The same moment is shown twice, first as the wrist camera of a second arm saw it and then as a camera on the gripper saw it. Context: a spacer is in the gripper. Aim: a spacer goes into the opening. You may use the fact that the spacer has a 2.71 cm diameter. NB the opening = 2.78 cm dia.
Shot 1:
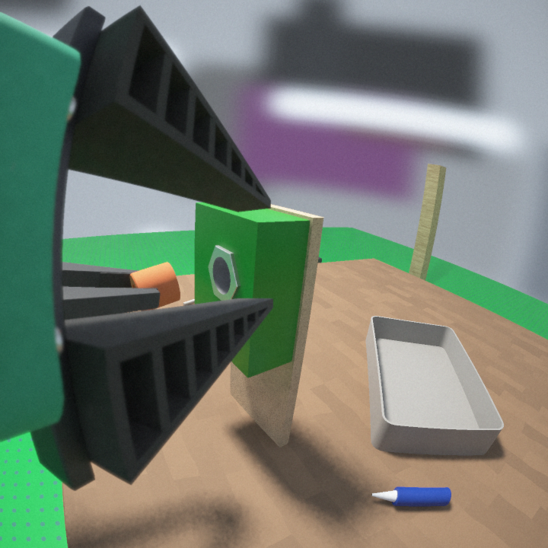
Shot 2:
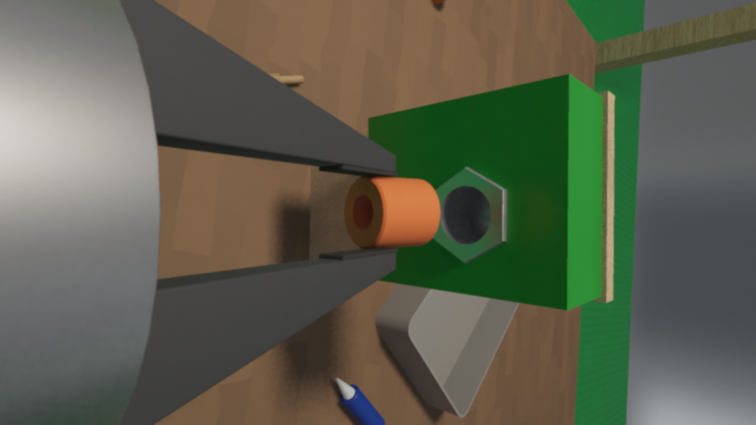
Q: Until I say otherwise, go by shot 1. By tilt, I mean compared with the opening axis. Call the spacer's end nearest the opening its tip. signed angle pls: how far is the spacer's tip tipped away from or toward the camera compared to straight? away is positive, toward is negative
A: -3°
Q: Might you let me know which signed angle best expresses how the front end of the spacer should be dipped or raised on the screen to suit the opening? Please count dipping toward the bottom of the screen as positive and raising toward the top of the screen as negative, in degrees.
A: +9°
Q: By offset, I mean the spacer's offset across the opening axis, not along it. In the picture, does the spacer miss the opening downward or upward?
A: It misses upward in the picture.
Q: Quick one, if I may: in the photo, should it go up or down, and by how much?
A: Down, 1.2 mm
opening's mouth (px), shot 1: (221, 275)
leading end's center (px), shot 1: (172, 281)
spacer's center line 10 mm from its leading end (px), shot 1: (158, 286)
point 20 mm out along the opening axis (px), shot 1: (196, 279)
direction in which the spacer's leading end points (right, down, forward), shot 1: [0.79, -0.29, 0.54]
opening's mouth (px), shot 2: (464, 215)
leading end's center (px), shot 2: (416, 212)
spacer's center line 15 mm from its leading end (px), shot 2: (387, 212)
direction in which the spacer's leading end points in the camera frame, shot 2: [0.80, 0.00, 0.60]
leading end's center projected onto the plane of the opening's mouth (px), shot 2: (466, 213)
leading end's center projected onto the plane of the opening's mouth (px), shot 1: (220, 274)
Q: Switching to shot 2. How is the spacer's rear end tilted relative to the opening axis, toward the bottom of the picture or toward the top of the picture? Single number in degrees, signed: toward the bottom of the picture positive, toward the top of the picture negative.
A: 1
